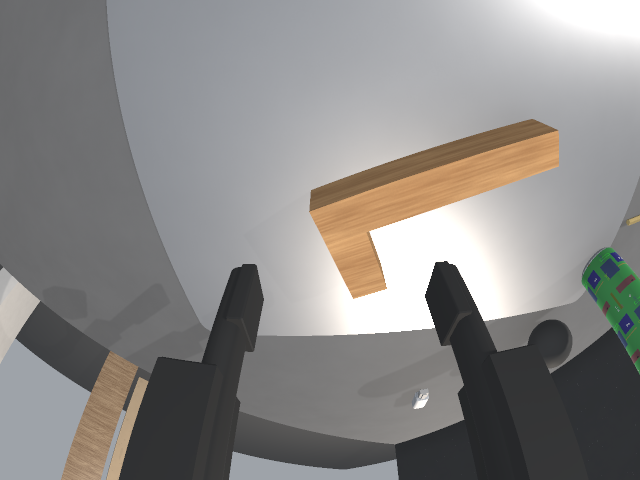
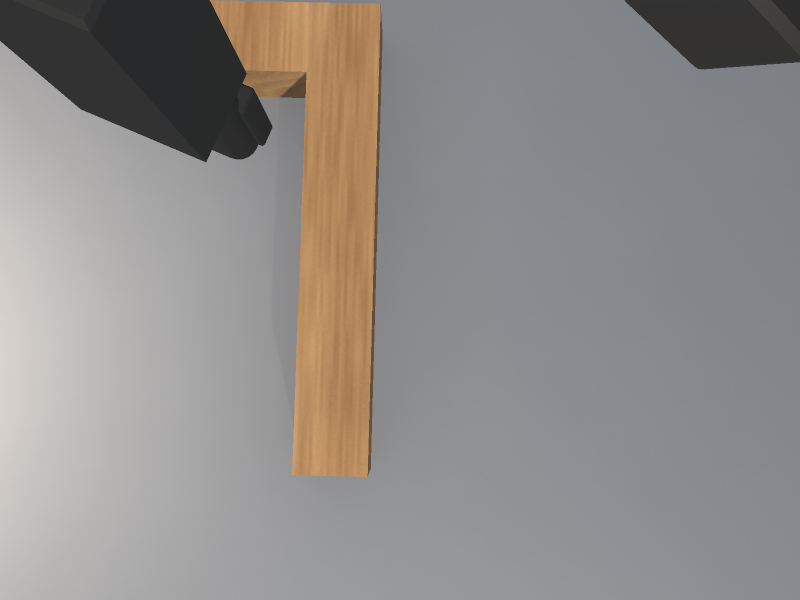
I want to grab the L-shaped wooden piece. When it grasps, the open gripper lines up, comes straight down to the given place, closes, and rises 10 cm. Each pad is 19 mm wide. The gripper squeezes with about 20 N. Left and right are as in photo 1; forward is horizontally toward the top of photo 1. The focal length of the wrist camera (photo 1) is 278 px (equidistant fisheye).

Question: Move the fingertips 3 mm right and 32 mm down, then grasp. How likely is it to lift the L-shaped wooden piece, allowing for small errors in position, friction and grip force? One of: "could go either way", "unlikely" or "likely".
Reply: could go either way
